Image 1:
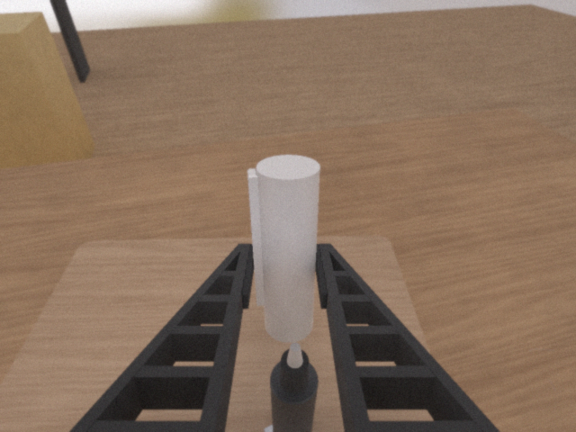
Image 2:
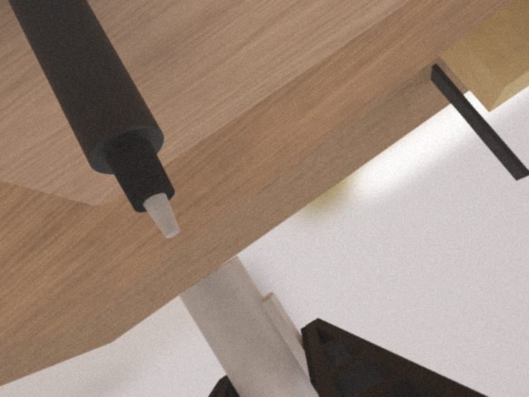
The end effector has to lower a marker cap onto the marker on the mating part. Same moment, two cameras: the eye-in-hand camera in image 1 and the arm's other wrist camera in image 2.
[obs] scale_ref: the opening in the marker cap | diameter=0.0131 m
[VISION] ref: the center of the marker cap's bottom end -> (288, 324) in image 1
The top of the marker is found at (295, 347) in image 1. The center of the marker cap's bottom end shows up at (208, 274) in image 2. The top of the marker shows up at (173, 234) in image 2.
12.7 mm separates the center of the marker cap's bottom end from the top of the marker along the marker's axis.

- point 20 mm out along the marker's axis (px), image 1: (296, 314)
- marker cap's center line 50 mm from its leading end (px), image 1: (288, 192)
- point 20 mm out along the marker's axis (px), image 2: (212, 307)
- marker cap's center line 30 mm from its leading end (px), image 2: (277, 385)
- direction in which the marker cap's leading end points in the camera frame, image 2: [-0.54, -0.84, 0.09]
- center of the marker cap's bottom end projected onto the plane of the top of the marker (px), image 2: (183, 229)
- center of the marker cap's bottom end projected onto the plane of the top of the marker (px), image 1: (288, 343)
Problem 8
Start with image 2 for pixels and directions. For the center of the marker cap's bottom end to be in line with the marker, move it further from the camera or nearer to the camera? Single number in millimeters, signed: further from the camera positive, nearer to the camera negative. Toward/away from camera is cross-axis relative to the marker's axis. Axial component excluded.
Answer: -1
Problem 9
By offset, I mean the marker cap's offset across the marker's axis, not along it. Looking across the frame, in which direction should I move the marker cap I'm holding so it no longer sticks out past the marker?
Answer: To the left.
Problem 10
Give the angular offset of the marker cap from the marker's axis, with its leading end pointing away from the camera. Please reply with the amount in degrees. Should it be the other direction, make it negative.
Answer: -9
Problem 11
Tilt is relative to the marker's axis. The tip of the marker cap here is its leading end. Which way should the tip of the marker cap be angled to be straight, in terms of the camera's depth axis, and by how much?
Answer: Away from the camera, 9°
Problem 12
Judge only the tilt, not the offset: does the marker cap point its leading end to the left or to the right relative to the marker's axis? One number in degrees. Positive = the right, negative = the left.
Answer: -3
